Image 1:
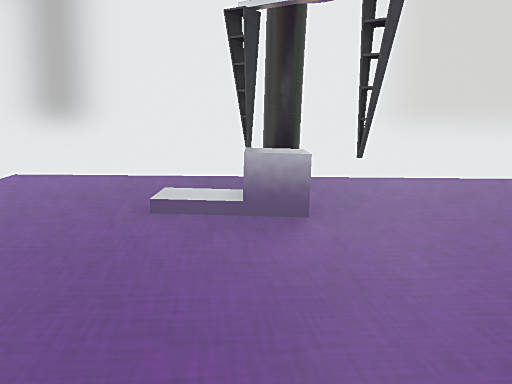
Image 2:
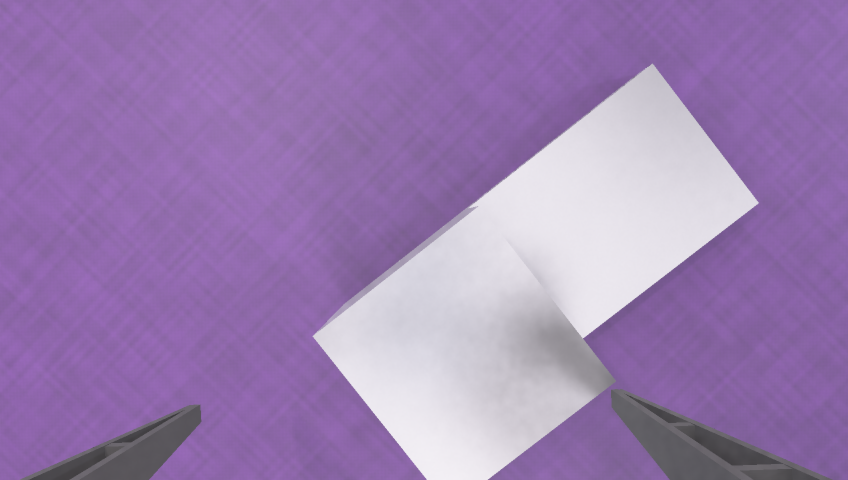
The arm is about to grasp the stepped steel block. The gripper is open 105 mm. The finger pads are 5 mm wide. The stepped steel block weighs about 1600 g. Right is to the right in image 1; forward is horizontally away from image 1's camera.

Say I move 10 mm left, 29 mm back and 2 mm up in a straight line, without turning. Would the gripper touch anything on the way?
Yes
